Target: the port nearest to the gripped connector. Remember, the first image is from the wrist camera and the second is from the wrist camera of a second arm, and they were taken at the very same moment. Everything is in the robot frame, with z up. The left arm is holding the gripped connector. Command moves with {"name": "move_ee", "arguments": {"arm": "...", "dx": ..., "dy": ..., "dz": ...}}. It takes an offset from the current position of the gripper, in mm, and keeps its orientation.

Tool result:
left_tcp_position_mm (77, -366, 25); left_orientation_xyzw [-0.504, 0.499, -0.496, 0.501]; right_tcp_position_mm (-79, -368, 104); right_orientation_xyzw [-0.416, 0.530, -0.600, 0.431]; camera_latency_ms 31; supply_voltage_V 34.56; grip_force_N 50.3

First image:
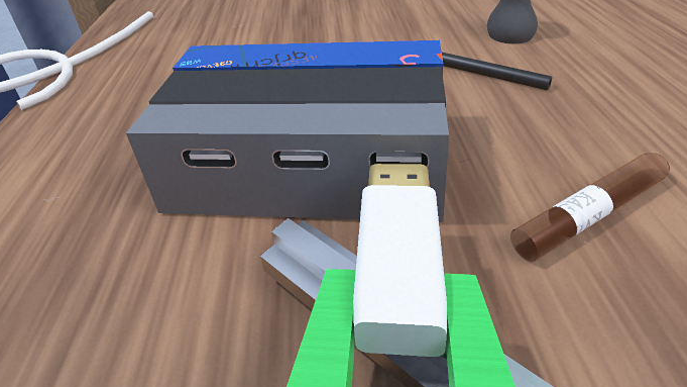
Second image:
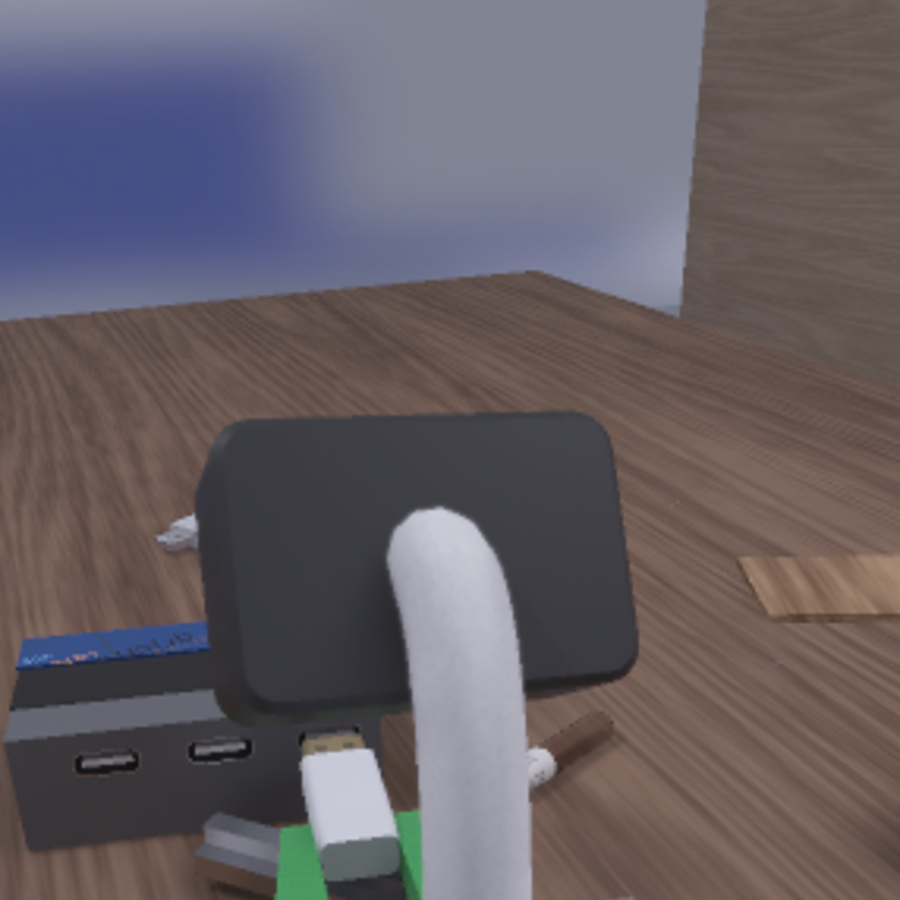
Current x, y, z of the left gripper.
(77, -366, 25)
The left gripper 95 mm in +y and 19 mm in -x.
{"name": "move_ee", "arguments": {"arm": "left", "dx": -19, "dy": 95, "dz": 0}}
